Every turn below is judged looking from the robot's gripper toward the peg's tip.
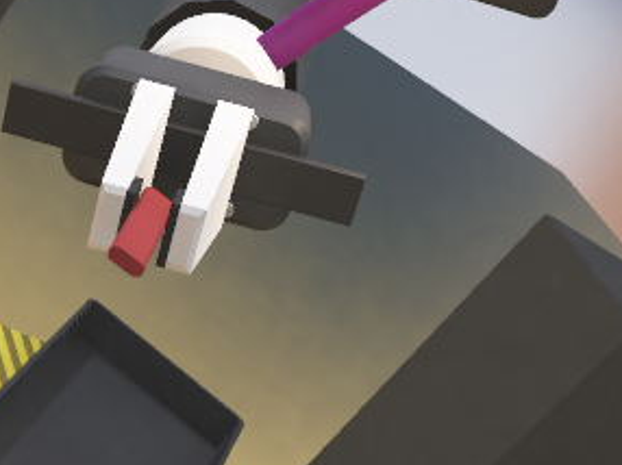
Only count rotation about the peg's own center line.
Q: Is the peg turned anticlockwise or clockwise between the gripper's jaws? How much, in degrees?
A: Anticlockwise, 22.5 deg
